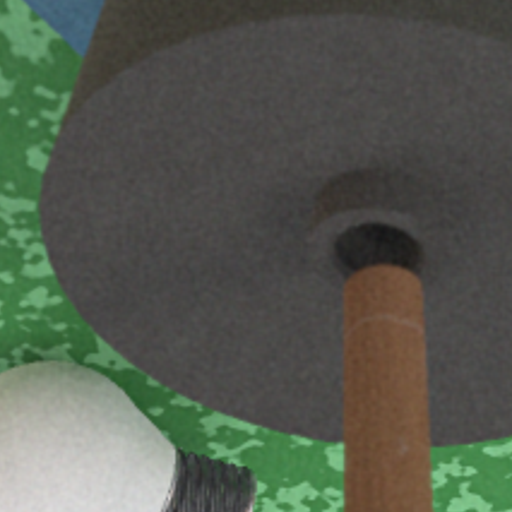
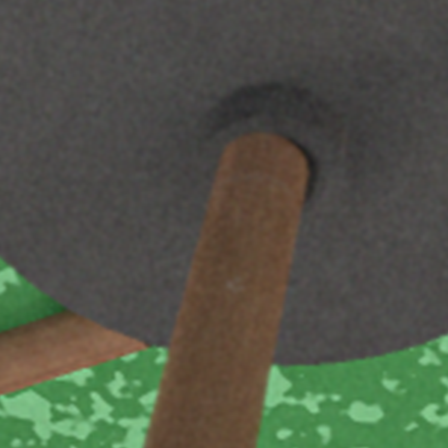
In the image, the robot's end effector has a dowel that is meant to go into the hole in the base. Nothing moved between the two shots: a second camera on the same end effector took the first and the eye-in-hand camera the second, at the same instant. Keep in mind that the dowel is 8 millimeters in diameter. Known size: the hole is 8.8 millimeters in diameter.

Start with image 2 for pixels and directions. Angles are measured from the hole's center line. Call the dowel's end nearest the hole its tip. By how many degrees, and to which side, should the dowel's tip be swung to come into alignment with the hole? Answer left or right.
6 degrees, left
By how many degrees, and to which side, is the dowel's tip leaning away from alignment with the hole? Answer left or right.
6 degrees, right
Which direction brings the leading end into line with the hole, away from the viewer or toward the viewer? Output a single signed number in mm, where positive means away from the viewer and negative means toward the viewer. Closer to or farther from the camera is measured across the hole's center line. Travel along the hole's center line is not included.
3
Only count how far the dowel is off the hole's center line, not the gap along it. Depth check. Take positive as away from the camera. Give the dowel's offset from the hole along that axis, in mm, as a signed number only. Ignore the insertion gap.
-3
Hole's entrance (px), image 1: (376, 255)
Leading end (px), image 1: (382, 291)
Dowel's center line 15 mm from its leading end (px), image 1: (386, 414)
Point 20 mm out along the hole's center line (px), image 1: (356, 420)
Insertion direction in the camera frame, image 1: [0.02, -0.73, 0.68]
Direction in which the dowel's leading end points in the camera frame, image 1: [-0.09, -0.74, 0.67]
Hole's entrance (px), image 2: (271, 179)
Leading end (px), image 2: (263, 170)
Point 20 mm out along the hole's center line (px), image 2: (266, 323)
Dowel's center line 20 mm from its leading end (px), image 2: (230, 314)
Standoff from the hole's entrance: 2 mm
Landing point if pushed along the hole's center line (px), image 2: (264, 154)
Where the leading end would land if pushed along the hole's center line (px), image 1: (384, 272)
